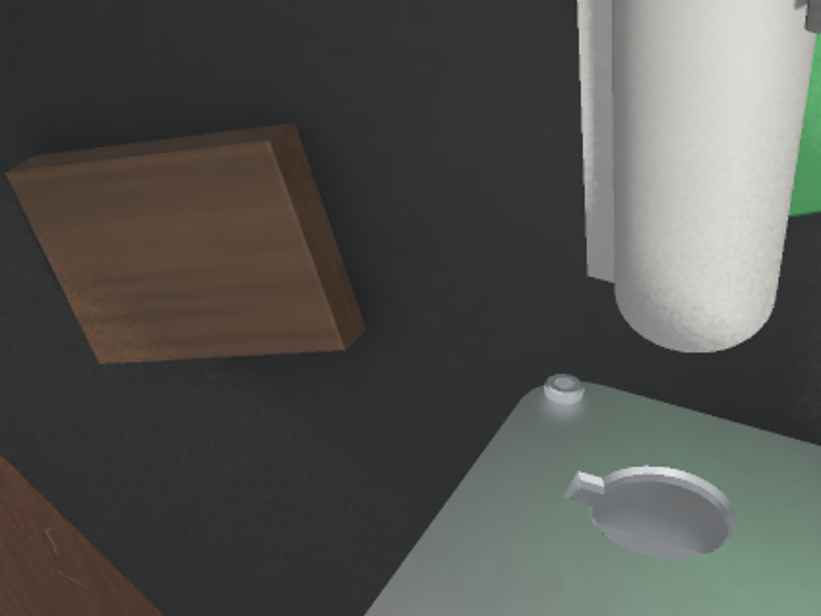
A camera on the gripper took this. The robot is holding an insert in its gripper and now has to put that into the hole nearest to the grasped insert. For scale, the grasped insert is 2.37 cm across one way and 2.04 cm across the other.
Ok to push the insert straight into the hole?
Not yet. Swing the insert's tail end 4 deg right and 22 deg away from the camera, pivoting on its tip. Move the insert 0.8 mm right and 3.4 mm away from the camera. Then guide it straight in.
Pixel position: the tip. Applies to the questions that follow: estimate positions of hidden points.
[695, 288]
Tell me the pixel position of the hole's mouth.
[662, 510]
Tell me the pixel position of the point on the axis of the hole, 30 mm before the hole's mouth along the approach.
[694, 328]
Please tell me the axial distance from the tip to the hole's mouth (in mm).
37.3 mm
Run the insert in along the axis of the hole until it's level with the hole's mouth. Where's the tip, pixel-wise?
[654, 523]
